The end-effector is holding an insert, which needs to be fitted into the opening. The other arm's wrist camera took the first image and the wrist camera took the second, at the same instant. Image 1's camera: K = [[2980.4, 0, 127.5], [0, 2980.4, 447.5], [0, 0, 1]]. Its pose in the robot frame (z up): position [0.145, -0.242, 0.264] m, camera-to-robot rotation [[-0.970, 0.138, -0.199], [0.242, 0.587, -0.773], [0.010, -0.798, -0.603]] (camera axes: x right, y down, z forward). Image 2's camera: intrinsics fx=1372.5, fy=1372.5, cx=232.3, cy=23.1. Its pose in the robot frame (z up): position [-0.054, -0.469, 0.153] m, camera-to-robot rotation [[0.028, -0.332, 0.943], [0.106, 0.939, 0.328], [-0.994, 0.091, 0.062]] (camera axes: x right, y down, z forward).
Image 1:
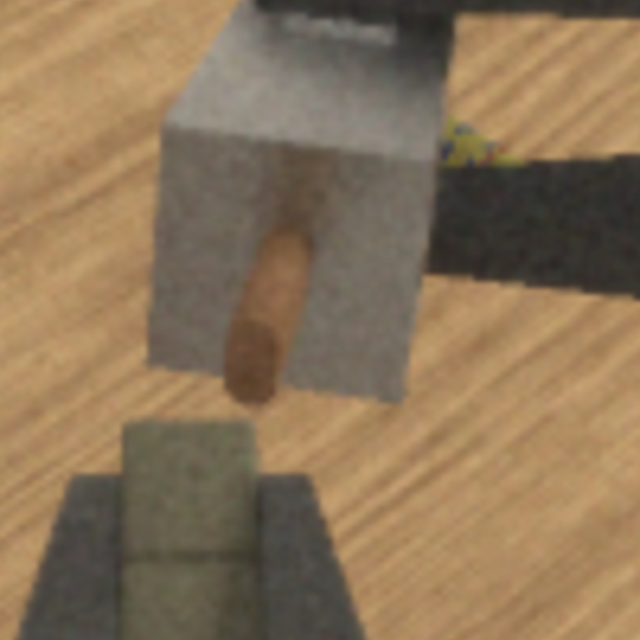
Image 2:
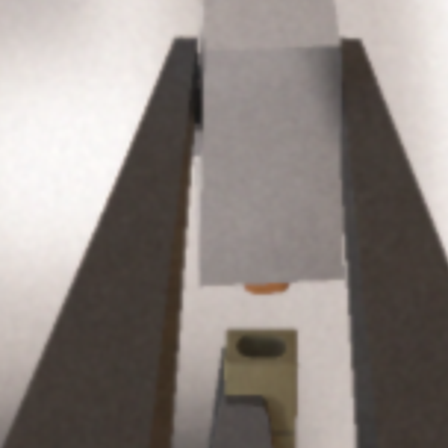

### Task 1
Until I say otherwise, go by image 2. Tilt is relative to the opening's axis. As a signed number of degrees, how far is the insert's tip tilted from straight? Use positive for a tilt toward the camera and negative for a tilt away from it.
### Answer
-11°
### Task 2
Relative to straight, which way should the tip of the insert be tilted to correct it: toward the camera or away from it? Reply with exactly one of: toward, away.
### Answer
toward
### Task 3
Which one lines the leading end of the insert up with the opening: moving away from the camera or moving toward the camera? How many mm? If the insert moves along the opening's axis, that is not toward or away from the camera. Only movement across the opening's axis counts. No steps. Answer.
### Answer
3.7 mm away
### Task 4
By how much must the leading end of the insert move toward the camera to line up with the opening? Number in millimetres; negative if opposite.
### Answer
-3.7
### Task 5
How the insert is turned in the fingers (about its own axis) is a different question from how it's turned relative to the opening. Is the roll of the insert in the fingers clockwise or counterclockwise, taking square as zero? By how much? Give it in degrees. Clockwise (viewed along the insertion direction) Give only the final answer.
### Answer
4° counterclockwise
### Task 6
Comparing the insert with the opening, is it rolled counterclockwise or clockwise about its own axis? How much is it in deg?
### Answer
4° counterclockwise
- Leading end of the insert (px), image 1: x=251, y=363
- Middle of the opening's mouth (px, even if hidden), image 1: x=189, y=495
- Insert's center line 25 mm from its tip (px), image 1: x=314, y=179
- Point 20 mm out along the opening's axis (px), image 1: x=188, y=319
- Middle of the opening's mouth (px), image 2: x=261, y=345
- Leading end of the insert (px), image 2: x=266, y=283
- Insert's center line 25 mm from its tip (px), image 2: x=267, y=160
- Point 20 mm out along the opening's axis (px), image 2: x=262, y=238
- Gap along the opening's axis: 15.6 mm
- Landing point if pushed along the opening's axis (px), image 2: x=265, y=366
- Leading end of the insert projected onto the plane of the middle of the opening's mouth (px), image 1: x=257, y=504
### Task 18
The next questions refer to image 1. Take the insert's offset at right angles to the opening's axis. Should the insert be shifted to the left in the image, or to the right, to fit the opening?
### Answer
It should be shifted to the left.
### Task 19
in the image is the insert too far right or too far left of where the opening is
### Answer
too far right
